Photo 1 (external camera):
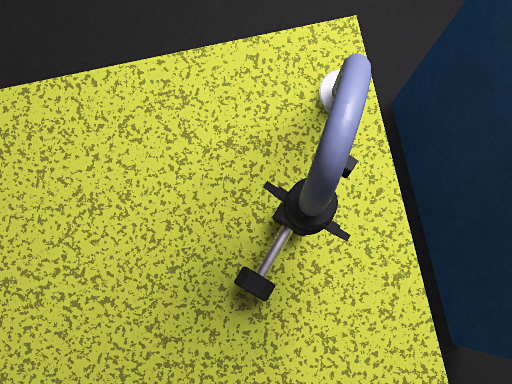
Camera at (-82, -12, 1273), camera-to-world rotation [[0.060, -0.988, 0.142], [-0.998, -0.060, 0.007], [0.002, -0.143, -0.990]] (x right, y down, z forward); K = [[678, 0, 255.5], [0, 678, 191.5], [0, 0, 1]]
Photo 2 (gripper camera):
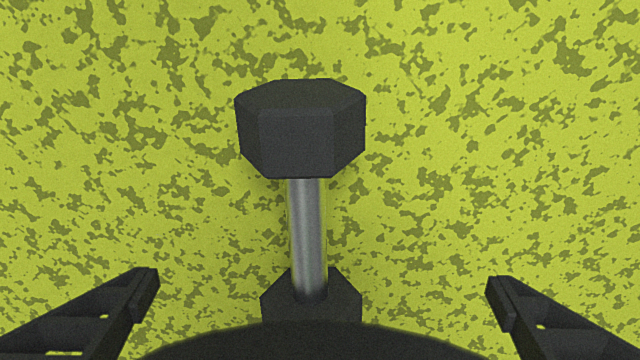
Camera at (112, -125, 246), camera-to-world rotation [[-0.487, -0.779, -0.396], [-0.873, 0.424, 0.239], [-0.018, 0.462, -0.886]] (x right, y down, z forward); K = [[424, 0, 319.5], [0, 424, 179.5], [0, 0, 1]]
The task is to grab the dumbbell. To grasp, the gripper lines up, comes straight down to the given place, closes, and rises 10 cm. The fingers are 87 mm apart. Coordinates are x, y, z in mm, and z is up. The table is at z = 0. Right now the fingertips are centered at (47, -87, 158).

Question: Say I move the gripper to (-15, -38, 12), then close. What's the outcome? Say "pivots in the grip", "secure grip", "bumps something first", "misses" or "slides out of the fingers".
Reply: secure grip

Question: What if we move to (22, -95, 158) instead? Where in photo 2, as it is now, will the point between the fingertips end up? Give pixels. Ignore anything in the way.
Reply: (387, 327)

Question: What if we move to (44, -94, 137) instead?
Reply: (348, 230)
